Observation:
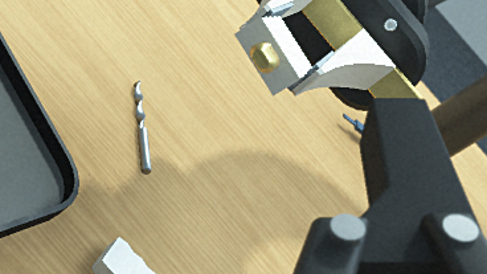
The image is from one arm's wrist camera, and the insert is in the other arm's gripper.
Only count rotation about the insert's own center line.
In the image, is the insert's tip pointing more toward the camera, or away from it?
toward
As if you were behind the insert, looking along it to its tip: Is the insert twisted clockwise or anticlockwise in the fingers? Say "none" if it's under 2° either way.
anticlockwise
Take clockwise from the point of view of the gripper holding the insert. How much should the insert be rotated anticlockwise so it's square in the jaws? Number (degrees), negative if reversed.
-7.4
